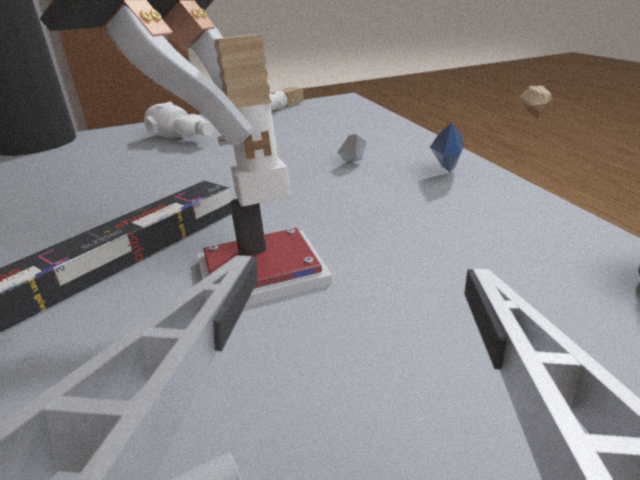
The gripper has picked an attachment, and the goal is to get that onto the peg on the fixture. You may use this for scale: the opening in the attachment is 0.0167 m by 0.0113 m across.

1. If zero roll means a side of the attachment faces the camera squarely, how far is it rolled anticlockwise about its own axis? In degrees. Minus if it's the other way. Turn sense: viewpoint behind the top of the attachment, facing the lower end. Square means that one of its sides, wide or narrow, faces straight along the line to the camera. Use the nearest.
9

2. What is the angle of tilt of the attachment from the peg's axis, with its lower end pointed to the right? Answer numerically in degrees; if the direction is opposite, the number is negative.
1

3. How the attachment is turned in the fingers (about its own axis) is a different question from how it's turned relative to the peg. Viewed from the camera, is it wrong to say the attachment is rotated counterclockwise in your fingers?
No

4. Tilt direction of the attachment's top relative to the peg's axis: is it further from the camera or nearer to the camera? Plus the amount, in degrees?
4° further

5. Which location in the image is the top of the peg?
(244, 200)

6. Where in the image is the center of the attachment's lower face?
(262, 195)

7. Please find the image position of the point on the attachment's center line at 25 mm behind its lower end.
(255, 149)

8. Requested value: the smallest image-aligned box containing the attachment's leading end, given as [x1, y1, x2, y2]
[235, 185, 291, 206]

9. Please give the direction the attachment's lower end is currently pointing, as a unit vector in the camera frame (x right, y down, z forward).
[0.09, 0.91, 0.40]

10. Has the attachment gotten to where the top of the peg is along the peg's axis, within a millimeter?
Yes

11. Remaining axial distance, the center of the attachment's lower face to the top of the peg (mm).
0.9 mm

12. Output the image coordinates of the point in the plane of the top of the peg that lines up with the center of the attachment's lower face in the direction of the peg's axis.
(263, 197)

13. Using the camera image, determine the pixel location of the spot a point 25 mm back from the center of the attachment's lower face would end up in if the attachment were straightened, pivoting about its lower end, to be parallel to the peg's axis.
(256, 150)
